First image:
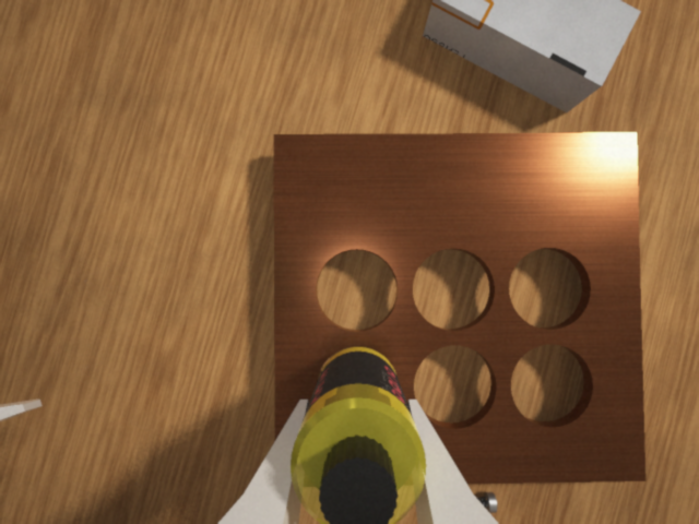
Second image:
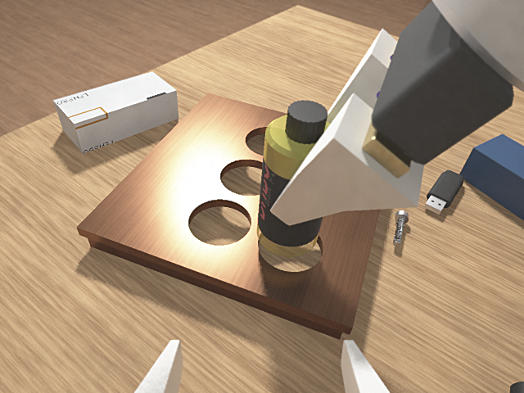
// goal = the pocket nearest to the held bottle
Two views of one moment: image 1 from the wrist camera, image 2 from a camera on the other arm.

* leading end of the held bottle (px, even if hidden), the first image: [358, 385]
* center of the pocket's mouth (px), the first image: [357, 388]
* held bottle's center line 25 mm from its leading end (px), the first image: [358, 404]
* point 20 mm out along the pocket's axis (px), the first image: [358, 402]
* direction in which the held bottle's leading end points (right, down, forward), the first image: [0.00, 0.02, 1.00]
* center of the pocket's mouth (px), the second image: [290, 244]
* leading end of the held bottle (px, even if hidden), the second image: [286, 234]
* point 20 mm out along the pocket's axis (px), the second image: [294, 222]
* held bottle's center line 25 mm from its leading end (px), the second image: [291, 205]
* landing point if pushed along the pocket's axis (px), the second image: [285, 242]
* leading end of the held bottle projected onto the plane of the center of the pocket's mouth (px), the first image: [358, 381]
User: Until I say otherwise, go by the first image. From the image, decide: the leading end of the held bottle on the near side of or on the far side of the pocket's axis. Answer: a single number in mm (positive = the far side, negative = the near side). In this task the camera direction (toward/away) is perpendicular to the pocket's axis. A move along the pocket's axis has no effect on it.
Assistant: -3.4
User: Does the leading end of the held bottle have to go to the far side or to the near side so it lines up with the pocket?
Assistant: far side
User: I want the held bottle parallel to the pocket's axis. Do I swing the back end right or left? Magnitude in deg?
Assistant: 1° right
